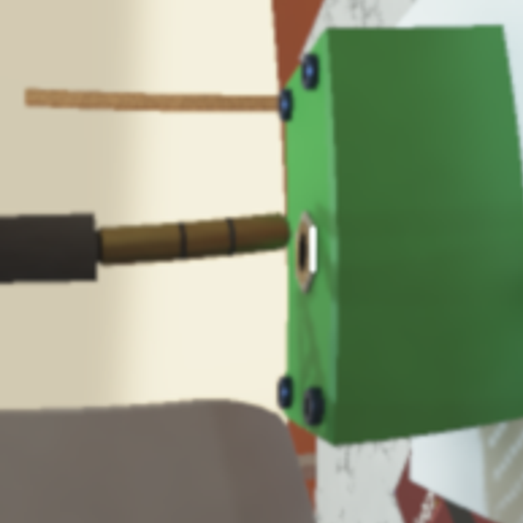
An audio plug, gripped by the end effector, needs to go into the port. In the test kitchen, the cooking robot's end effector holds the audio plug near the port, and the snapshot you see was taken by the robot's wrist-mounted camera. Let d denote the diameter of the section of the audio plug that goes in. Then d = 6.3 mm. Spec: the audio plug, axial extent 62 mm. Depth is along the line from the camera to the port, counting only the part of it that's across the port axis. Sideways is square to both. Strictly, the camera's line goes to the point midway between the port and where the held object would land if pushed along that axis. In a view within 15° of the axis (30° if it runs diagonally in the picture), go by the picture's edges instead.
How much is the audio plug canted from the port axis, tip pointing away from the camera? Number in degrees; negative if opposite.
5
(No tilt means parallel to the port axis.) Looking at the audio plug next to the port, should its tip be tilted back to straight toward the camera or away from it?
Its tip should be tilted back toward the camera.
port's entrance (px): (302, 252)
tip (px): (286, 230)
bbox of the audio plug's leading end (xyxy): [282, 216, 290, 244]
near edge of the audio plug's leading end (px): (290, 230)
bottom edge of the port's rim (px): (302, 272)
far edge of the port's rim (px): (298, 252)
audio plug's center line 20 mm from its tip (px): (161, 242)
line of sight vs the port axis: 77°
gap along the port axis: 3.0 mm
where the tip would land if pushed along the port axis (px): (305, 229)
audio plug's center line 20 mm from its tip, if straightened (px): (159, 230)
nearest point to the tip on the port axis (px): (284, 252)
